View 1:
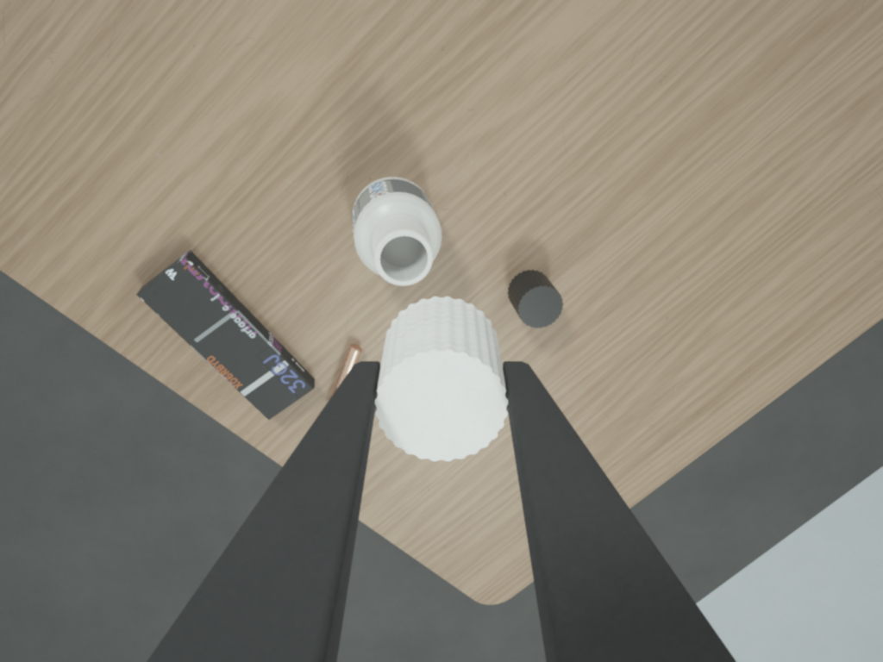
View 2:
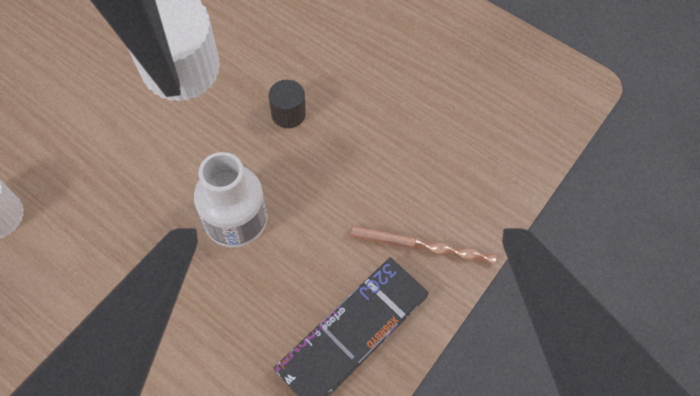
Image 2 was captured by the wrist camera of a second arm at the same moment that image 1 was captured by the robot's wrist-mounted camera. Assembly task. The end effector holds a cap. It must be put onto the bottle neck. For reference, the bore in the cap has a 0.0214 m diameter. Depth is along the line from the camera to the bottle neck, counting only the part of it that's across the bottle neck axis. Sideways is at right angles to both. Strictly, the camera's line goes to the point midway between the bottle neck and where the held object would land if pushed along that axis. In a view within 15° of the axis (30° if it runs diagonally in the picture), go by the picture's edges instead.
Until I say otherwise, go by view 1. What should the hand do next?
Swing the cap's back end 8° right, pivoting on its leading end. Move the cap 3 mm left and 2 mm to the far side. Then slide it straight on.
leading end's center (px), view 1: (441, 348)
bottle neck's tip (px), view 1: (404, 259)
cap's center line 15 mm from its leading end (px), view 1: (441, 381)
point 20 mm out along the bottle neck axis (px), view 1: (410, 281)
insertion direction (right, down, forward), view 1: [-0.14, -0.44, 0.89]
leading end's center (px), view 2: (180, 66)
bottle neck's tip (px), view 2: (220, 170)
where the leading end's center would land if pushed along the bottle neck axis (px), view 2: (213, 167)
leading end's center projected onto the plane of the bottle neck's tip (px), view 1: (410, 249)
